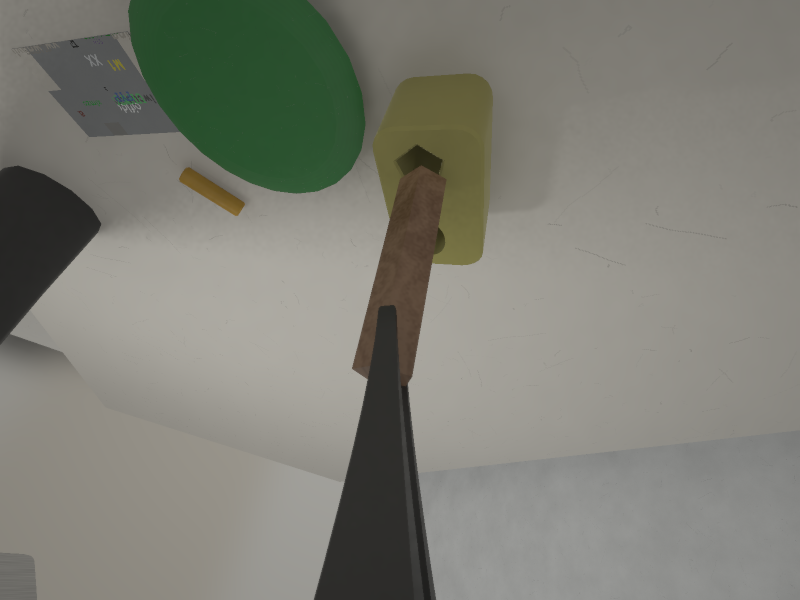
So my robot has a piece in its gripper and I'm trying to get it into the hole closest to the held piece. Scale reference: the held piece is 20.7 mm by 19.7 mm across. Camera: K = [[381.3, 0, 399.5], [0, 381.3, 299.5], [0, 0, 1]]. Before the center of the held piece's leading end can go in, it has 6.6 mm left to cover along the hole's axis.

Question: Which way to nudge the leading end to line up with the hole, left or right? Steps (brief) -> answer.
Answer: Leading end at (423, 184), hole at (419, 168)
Gap along the axis ≈ 6.6 mm
Pushed straight in, it lands at (426, 175)
Its miss has a component of 8.5 px right
Scale that way ≈ 2.21 px/mm
Offset = 8.5 / 2.21 = 3.8 mm
Answer: Left

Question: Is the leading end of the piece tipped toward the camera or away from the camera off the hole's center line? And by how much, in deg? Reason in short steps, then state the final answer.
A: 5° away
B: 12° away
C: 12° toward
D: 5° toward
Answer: Leading end at (423, 184)
50 mm back along its center line: (403, 279)
If it were straight, that would be at (399, 270)
The difference has a component of 7.5 px away from the camera
At about 1.59 px/mm, that's 7.5 / 1.59 = 4.7 mm
Its back end leans asin(4.7 / 50) = 5° that way, so its leading end points toward the camera
Answer: D

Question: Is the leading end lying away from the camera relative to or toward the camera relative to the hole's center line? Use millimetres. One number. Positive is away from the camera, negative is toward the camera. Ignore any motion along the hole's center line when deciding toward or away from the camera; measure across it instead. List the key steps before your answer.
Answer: Leading end at (423, 184), hole at (419, 168)
Gap along the axis ≈ 6.6 mm
Pushed straight in, it lands at (426, 175)
Its miss has a component of 4.5 px away from the camera
Scale that way ≈ 1.84 px/mm
Offset = 4.5 / 1.84 = 2.4 mm
Answer: 2.4

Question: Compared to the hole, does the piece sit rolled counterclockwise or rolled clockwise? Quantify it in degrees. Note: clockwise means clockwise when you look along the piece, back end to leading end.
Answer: Clockwise, 2°

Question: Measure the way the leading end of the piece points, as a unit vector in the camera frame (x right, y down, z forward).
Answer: [0.18, -0.87, 0.47]
